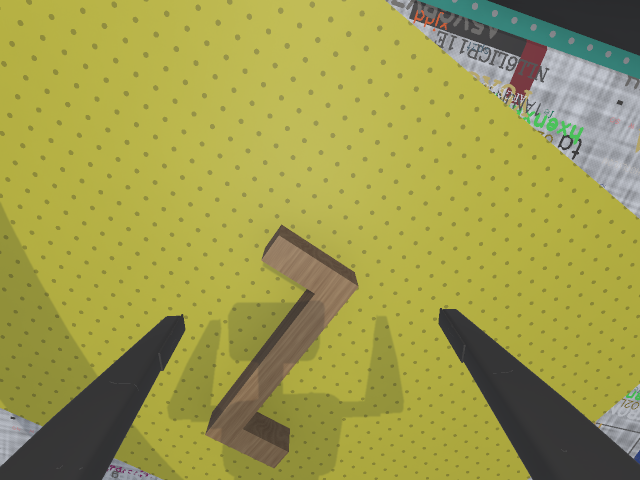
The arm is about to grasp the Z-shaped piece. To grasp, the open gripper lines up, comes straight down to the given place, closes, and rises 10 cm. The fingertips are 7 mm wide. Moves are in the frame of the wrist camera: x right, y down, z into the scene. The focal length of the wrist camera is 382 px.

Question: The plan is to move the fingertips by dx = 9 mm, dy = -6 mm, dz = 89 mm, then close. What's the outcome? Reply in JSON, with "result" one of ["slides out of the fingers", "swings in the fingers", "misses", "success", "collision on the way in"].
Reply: {"result": "success"}

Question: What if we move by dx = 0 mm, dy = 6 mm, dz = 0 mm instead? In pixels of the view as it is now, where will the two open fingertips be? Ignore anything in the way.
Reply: (184, 336) and (438, 330)

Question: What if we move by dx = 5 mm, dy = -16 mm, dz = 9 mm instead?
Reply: (205, 280) and (444, 274)

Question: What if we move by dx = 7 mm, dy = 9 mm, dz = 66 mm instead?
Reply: (239, 313) and (415, 309)

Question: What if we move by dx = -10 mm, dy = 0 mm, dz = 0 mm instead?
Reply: (160, 322) and (414, 315)

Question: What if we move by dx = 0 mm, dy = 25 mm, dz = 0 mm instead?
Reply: (184, 385) and (438, 377)

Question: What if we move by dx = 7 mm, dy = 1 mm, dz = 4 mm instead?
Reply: (204, 321) and (451, 315)

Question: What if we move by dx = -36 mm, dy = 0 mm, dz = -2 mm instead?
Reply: (90, 323) and (349, 316)
